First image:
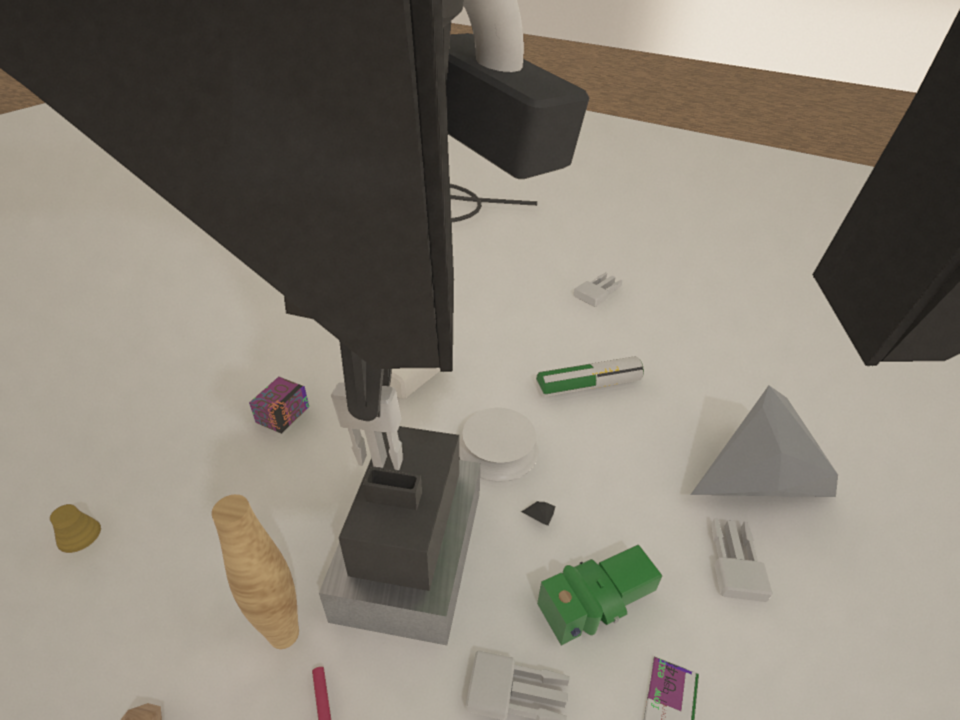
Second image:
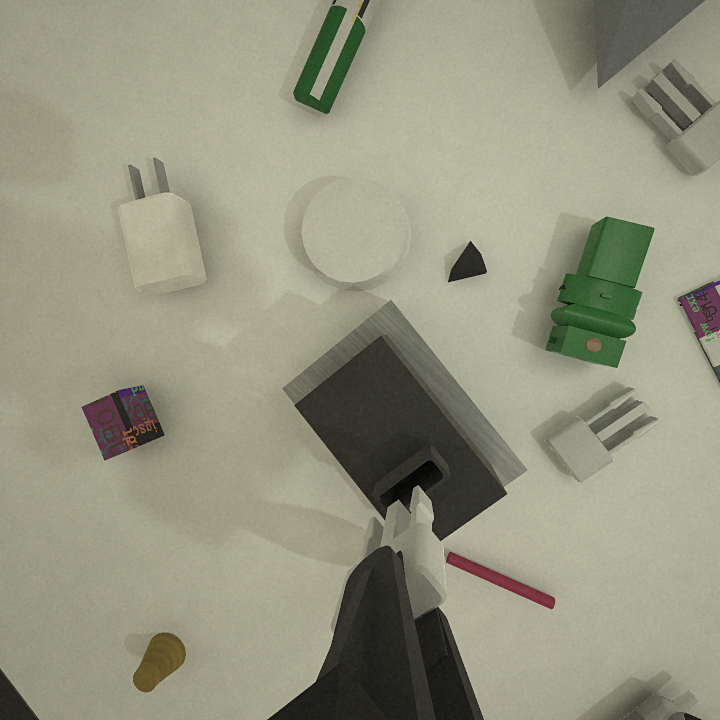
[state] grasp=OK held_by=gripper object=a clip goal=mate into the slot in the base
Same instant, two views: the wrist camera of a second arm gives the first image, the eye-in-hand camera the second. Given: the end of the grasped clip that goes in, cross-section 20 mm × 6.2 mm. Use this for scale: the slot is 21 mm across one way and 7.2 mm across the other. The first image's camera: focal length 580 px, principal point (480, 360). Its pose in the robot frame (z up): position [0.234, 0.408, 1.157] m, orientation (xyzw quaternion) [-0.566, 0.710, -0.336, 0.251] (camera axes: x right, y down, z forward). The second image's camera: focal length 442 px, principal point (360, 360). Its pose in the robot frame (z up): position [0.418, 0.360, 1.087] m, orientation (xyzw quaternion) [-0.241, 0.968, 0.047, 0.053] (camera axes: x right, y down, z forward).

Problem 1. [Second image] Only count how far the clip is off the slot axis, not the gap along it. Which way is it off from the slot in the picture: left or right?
Left
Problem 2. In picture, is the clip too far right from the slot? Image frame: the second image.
No
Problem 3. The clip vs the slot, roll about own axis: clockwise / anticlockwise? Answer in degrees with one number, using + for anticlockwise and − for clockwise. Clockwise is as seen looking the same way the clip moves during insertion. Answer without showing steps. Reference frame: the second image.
0
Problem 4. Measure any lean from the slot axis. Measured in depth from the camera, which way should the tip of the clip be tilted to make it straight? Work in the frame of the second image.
Away from the camera
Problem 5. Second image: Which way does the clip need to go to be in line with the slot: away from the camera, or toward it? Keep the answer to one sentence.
It needs to go toward the camera.
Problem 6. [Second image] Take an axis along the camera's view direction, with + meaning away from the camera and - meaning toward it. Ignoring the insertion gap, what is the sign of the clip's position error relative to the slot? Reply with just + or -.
+
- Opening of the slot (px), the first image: (392, 479)
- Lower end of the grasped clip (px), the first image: (380, 461)
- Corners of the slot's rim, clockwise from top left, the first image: (371, 469), (417, 476), (413, 489), (366, 482)
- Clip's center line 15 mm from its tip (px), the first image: (374, 438)
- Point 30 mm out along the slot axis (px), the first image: (386, 433)
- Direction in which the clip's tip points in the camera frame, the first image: [0.04, 0.74, 0.67]
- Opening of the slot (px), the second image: (410, 487)
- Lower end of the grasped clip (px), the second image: (400, 510)
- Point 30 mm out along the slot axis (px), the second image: (409, 530)
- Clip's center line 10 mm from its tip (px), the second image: (397, 528)
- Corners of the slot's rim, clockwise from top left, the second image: (377, 497), (430, 458), (445, 476), (391, 516)
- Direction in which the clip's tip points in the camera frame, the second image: [0.15, -0.13, 0.98]
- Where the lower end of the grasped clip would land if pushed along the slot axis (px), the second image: (401, 496)
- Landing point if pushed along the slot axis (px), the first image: (382, 478)
